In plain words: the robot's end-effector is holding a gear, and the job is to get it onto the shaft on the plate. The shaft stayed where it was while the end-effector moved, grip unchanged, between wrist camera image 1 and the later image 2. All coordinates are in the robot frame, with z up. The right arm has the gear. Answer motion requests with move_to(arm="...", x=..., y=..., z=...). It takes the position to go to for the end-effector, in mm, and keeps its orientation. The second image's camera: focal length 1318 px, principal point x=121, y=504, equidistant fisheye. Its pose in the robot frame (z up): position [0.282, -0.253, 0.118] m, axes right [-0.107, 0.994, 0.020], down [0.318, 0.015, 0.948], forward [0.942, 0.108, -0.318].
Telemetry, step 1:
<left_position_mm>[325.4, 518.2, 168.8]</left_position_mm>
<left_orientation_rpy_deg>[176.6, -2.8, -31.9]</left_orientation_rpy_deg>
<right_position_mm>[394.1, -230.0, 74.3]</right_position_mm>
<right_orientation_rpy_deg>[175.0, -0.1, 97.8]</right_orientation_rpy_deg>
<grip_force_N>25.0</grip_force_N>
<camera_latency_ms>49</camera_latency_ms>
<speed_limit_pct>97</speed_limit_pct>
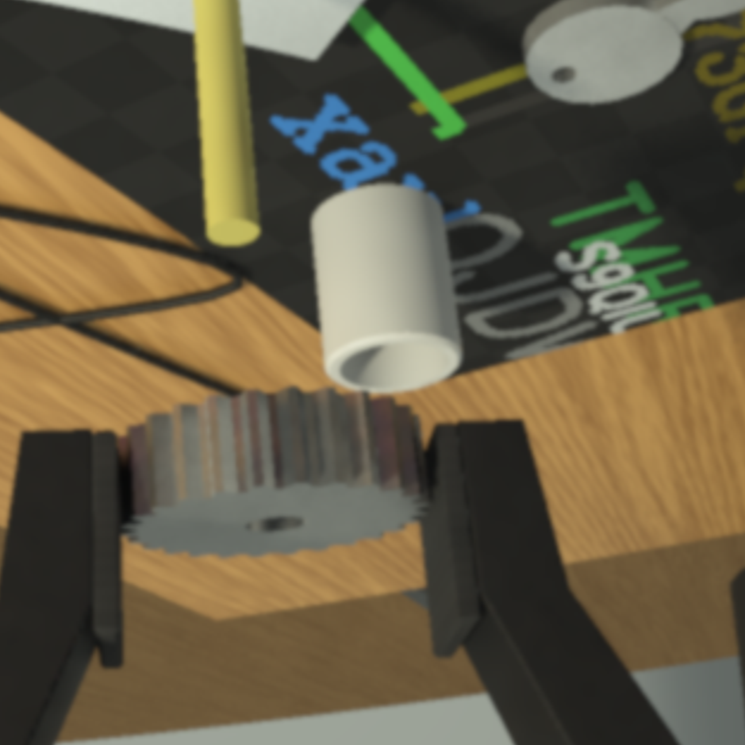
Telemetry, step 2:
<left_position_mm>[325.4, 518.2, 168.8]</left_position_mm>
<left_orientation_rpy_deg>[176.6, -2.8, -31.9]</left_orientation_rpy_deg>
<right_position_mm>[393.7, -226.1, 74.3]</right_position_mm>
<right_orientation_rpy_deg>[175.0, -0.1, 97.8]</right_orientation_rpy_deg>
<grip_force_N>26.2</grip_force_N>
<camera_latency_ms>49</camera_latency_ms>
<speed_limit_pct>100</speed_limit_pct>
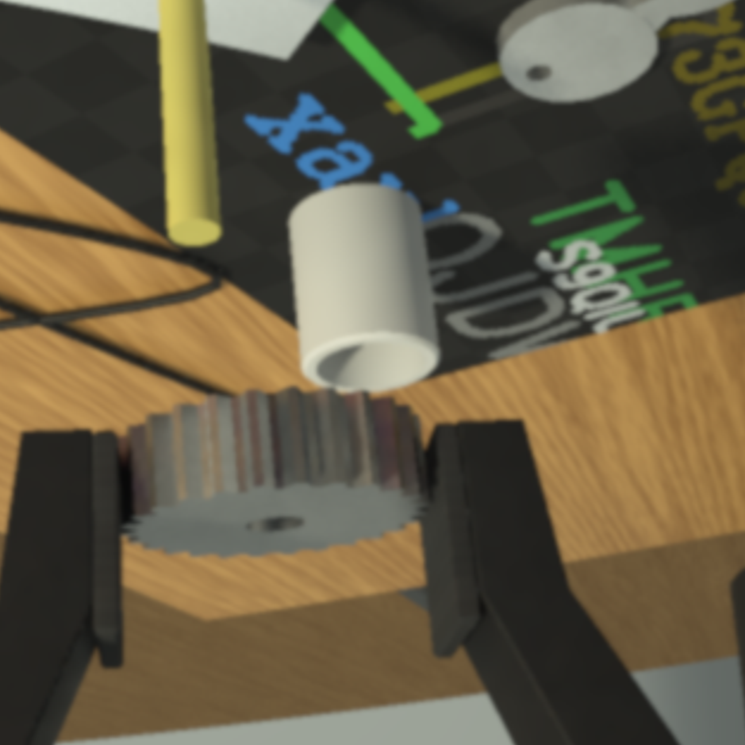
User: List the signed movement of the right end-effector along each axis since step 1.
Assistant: [-0.4, 3.9, 0.0]
